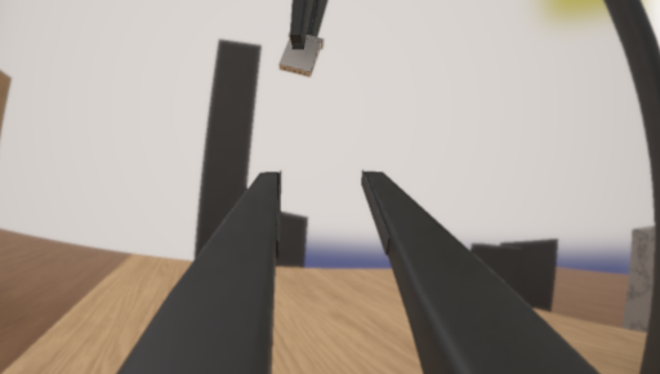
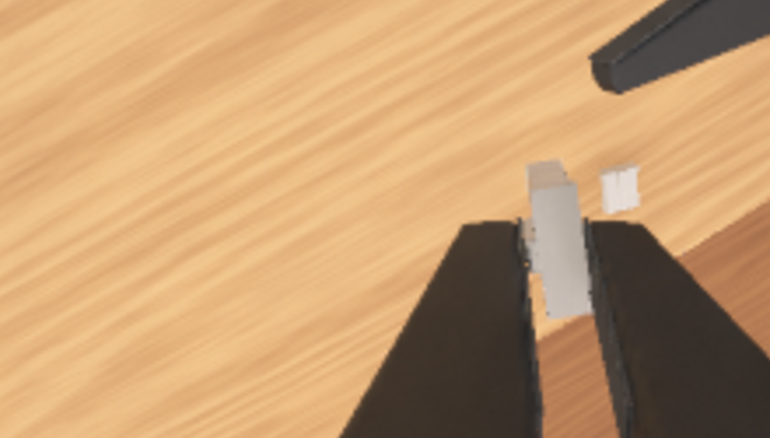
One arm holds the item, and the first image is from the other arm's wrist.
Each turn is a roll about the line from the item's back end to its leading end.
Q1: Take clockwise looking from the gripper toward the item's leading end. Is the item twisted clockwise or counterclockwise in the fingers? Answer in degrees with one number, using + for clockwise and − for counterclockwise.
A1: -9
